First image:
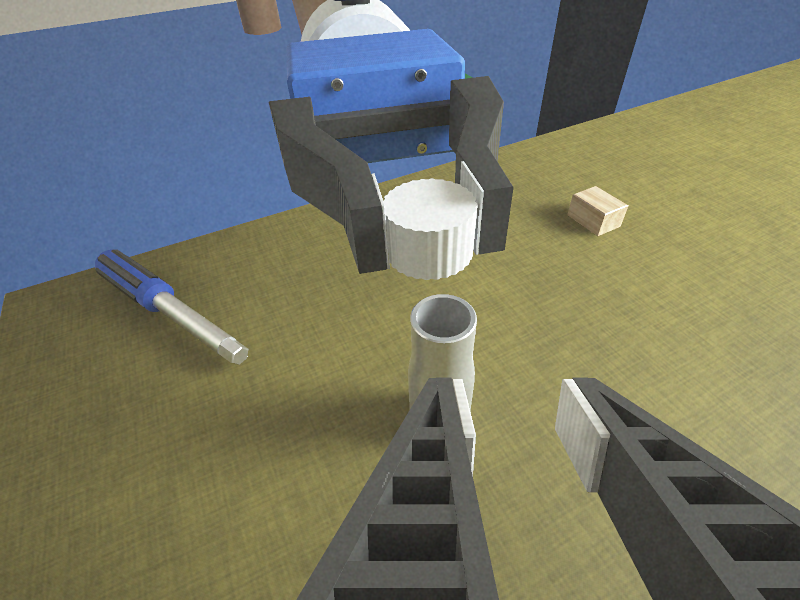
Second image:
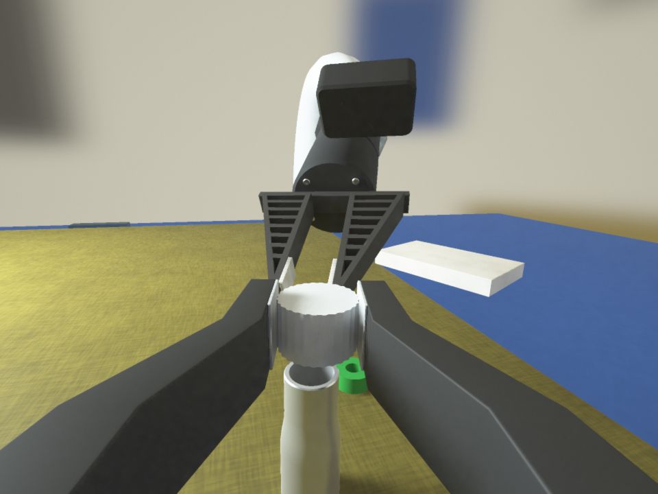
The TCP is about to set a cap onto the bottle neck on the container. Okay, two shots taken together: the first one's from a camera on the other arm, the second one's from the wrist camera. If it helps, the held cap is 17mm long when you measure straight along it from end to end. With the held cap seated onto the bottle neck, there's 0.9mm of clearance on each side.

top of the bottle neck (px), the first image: (443, 316)
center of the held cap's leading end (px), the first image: (429, 250)
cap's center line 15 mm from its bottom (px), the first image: (429, 208)
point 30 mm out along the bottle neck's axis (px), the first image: (446, 241)
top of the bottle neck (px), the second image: (311, 371)
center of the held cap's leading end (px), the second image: (317, 343)
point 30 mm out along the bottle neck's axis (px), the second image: (312, 298)
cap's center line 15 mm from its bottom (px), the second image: (317, 302)
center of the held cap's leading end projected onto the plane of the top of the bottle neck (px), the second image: (316, 391)
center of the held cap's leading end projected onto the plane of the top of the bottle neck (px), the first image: (428, 293)
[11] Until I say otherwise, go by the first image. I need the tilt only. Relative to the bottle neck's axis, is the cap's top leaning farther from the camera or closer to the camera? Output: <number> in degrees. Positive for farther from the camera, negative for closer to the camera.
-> 0
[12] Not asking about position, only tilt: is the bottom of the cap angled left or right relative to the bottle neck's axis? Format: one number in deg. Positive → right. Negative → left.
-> 0
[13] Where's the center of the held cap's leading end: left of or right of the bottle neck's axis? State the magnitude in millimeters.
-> left, 4.9 mm
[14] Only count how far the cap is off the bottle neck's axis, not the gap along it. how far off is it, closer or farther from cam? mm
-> farther, 10.3 mm
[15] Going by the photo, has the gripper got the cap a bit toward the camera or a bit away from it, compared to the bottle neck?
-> A bit away from the camera, 10.3 mm.
